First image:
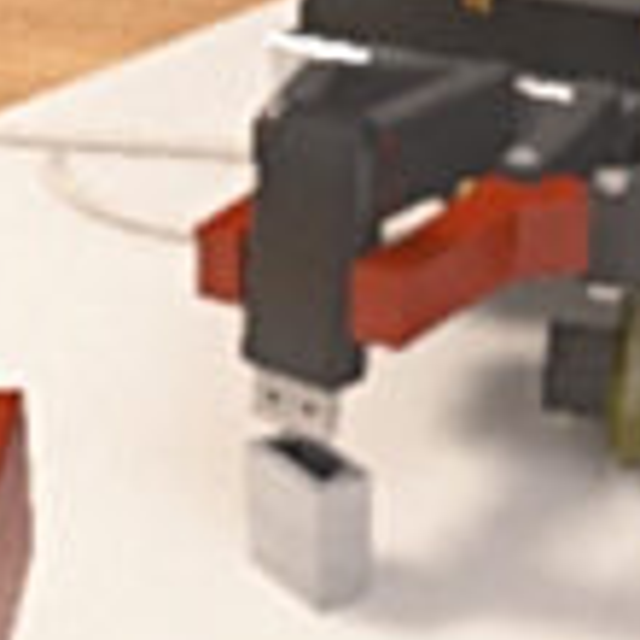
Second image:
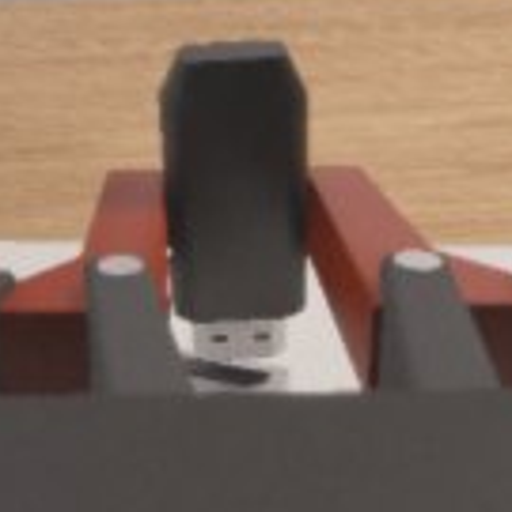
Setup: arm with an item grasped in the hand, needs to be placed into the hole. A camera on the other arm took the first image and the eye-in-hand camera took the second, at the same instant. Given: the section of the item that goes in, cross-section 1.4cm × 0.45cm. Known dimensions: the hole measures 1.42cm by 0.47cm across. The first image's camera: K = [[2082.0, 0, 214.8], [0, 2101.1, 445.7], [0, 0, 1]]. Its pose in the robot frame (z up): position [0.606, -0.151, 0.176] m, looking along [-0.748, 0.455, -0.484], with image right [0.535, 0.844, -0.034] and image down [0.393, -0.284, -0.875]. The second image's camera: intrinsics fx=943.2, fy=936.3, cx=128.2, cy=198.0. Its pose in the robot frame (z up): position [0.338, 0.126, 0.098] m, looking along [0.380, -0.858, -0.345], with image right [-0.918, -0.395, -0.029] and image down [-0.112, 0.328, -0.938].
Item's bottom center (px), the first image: x=296, y=424
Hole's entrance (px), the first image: x=307, y=457
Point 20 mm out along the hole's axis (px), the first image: x=306, y=338
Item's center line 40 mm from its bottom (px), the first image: x=322, y=169
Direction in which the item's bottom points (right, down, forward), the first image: [-0.08, 0.91, 0.41]
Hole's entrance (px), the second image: x=220, y=372
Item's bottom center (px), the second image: x=239, y=351
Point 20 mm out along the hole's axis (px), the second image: x=220, y=254
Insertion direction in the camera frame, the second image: [0.03, 0.94, 0.35]
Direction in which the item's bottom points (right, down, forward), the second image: [0.08, 0.89, 0.46]
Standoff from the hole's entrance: 4 mm
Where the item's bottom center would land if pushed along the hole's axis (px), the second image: x=238, y=376
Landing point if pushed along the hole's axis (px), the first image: x=297, y=449

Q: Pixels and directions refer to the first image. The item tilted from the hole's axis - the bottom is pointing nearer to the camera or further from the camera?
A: Nearer

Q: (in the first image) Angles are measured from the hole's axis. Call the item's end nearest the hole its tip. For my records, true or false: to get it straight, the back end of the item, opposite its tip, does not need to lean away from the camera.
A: True

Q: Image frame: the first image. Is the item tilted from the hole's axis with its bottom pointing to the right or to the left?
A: Left

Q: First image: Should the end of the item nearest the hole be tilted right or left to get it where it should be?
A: right

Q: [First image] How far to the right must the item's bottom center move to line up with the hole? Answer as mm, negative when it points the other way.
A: 2

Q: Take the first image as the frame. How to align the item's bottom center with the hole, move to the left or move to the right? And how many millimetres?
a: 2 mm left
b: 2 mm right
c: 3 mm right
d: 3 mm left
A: b

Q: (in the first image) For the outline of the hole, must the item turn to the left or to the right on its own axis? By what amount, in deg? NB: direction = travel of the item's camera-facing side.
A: Left, 22 degrees

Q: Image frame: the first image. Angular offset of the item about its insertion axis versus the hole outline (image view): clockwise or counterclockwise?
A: counterclockwise

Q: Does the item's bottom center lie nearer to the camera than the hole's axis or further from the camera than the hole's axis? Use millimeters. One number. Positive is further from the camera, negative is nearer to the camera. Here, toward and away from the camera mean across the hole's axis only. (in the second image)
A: -1

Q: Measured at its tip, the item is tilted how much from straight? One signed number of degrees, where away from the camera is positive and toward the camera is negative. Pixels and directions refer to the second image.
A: +7°

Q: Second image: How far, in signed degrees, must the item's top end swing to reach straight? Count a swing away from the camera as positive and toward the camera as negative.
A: +7°
